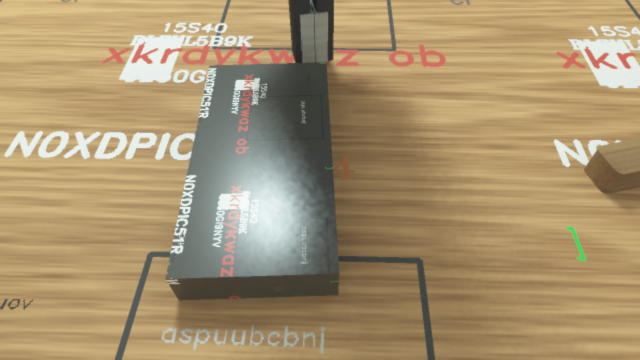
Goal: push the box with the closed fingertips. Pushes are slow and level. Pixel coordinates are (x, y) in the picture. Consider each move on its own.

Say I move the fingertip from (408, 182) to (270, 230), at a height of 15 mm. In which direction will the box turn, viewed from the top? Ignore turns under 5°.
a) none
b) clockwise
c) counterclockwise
b

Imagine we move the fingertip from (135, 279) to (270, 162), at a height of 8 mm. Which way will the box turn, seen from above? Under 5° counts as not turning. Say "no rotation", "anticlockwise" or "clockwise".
anticlockwise

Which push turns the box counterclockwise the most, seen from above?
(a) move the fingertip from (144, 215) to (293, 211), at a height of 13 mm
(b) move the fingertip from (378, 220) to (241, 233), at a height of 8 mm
(a)

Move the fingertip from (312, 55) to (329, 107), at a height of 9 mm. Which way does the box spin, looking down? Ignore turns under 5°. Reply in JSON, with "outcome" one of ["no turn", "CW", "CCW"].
{"outcome": "CW"}

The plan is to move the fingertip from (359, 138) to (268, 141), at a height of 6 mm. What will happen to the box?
It slides, and turns counterclockwise by about 25° (seen from above).

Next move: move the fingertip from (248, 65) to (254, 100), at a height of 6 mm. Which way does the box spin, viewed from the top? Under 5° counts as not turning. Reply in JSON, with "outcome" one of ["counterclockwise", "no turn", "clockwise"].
{"outcome": "no turn"}

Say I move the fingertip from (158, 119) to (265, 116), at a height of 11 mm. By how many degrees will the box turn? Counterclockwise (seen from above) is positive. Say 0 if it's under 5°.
-28

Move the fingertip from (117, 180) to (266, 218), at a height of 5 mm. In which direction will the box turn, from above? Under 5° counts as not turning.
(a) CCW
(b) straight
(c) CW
a

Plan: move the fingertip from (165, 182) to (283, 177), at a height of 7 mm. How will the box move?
It slides, and turns counterclockwise by about 20° (seen from above).

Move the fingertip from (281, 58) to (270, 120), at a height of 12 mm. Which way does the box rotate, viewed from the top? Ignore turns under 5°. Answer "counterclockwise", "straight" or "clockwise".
straight
